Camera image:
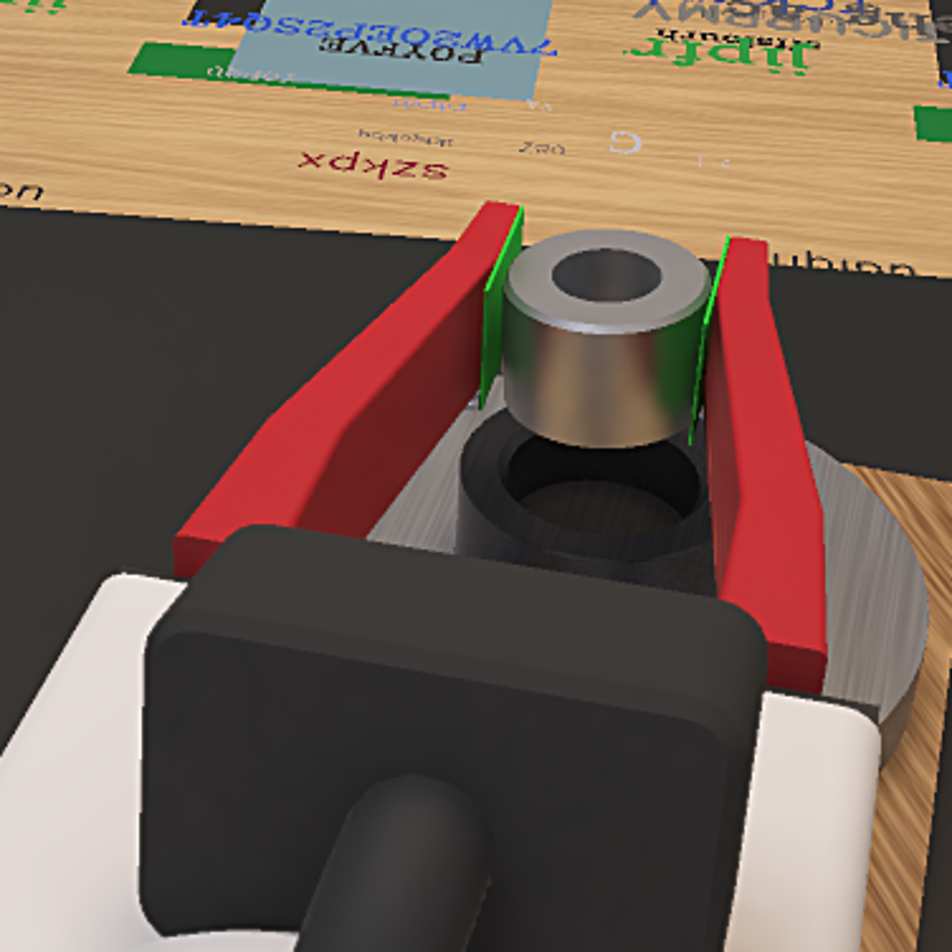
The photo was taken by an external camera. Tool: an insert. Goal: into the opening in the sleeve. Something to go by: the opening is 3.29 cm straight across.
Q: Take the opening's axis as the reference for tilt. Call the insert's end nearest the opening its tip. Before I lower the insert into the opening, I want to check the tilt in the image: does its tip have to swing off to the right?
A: No
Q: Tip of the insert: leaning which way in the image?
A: Right
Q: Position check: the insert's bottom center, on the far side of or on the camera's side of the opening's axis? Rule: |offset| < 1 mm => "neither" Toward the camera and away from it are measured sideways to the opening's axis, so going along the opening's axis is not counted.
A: camera's side
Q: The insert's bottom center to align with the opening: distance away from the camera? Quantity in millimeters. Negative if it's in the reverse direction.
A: +8
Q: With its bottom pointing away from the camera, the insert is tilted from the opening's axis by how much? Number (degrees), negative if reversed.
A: -1
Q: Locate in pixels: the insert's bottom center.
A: (604, 392)
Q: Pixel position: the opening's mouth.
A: (604, 469)
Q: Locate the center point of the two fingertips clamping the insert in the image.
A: (619, 280)
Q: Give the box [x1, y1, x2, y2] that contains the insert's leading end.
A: [503, 340, 705, 448]
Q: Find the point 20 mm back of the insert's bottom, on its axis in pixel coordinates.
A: (606, 283)
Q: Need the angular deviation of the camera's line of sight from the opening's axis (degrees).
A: 54°
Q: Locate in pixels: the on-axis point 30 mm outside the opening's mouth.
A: (618, 320)
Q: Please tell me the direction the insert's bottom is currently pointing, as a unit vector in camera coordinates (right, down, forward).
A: [0.04, 0.83, 0.55]
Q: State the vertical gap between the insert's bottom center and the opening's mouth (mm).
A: 21 mm
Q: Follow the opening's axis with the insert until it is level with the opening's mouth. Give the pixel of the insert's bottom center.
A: (594, 498)
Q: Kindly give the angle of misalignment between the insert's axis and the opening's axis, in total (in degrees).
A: 4°
